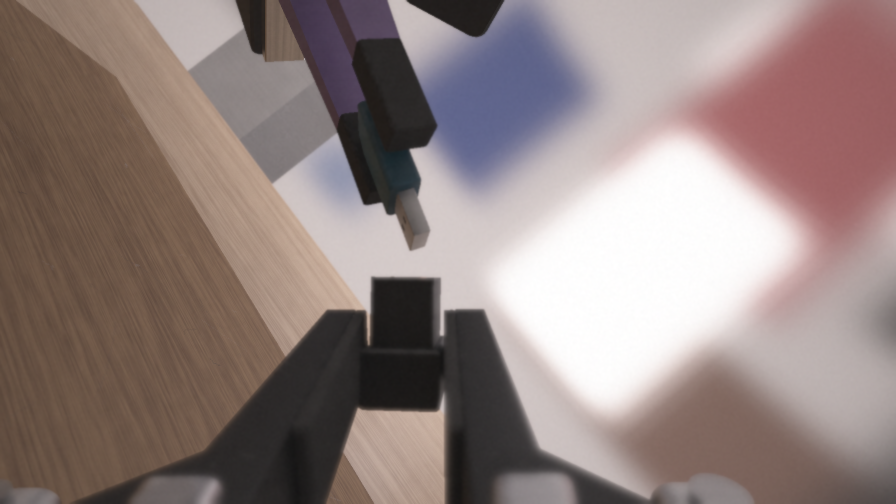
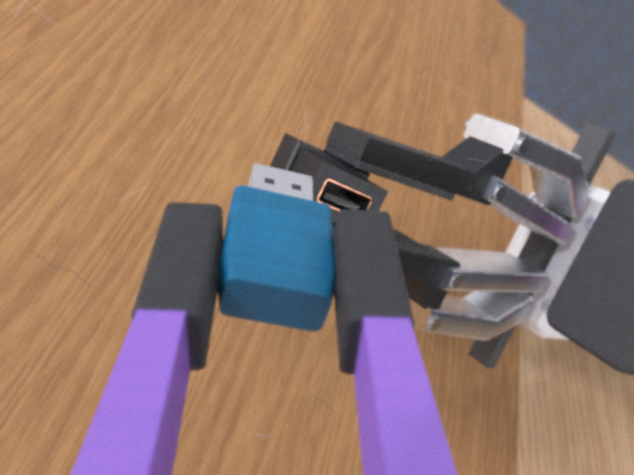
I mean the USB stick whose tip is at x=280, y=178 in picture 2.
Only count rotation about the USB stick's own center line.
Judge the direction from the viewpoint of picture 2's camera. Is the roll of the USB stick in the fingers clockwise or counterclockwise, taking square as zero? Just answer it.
clockwise
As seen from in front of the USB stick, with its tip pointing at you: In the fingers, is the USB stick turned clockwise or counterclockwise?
counterclockwise
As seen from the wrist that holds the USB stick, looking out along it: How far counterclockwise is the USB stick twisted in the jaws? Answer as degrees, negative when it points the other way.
-11.9
